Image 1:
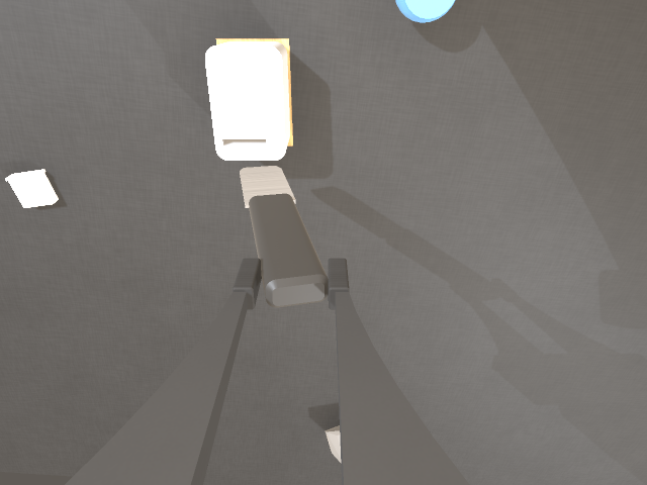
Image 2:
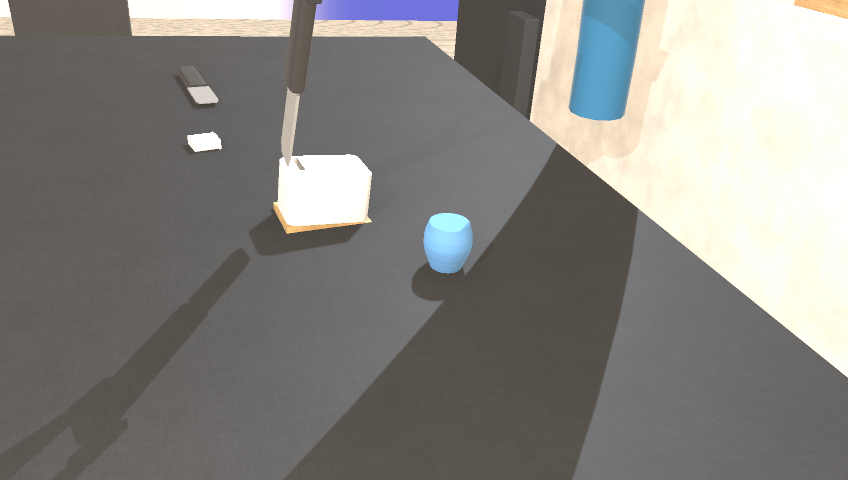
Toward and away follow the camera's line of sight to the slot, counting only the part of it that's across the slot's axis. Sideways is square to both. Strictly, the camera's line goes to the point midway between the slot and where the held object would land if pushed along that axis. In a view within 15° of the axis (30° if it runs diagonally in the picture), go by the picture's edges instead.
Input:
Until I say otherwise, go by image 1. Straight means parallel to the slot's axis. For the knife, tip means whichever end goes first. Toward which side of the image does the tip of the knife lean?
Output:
Left

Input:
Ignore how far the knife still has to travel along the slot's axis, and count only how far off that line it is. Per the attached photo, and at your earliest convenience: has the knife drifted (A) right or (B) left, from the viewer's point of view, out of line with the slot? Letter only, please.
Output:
A

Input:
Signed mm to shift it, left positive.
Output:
14.5 mm

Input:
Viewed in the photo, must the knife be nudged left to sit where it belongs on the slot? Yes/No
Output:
Yes

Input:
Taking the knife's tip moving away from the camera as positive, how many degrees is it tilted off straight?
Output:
7°

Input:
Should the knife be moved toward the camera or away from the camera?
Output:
toward the camera

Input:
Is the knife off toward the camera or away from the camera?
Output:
away from the camera
